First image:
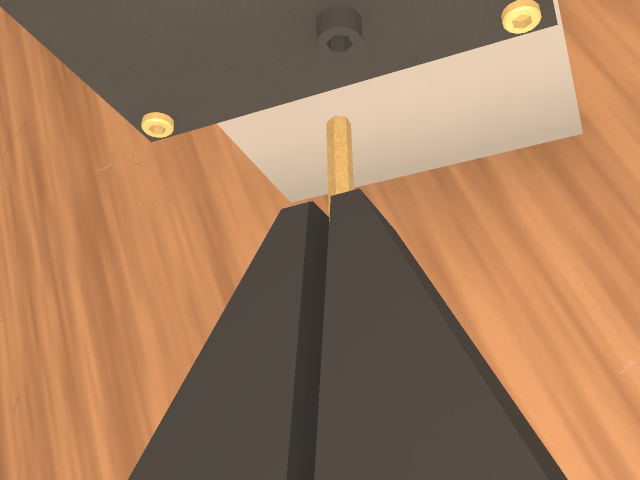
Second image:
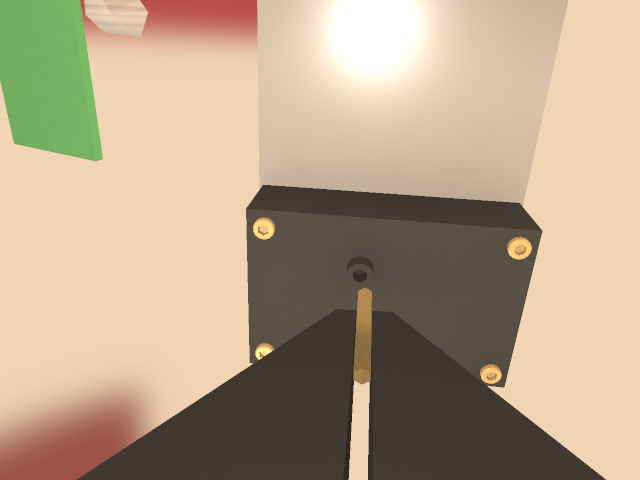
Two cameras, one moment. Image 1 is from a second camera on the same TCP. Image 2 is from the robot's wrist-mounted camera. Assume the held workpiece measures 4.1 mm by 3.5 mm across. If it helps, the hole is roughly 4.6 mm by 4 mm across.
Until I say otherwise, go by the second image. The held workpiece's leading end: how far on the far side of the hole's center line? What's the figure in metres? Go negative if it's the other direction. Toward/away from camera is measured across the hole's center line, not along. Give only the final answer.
-0.0023
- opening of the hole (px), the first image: (339, 43)
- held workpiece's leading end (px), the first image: (338, 121)
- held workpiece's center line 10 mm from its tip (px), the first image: (340, 173)
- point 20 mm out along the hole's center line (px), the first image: (343, 141)
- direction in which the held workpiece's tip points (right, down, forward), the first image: [-0.02, -0.89, 0.46]
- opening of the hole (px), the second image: (359, 275)
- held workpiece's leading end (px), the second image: (364, 293)
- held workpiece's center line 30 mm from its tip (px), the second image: (362, 367)
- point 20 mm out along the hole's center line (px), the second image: (357, 312)
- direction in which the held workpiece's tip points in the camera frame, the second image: [0.09, -0.40, 0.91]
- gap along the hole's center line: 0.0142 m
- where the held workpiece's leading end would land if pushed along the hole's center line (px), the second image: (365, 269)
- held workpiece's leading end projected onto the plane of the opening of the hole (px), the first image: (336, 55)
